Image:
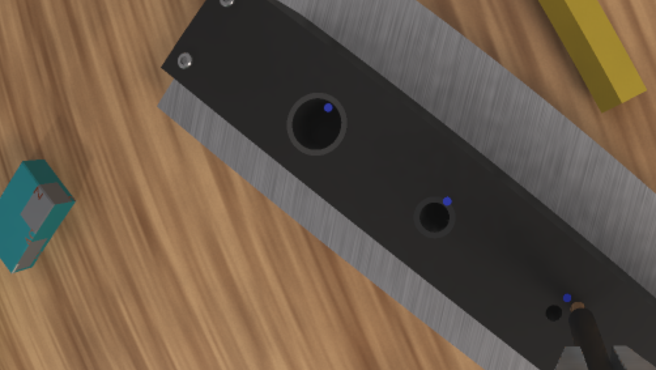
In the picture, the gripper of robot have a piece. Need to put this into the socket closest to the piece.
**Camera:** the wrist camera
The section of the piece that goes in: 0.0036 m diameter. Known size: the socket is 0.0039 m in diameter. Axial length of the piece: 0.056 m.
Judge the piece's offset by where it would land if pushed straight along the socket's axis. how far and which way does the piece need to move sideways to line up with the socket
5.7 mm left
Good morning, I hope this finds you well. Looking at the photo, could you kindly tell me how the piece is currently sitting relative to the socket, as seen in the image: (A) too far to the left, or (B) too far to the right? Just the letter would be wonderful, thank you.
B
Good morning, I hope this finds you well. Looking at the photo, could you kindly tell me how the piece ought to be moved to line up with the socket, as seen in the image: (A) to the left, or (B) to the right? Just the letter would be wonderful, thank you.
A
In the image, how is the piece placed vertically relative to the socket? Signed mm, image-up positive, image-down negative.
+1.2 mm
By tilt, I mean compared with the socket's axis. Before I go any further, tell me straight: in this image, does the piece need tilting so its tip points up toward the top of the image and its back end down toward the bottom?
No
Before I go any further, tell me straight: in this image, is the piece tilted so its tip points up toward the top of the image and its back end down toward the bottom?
Yes
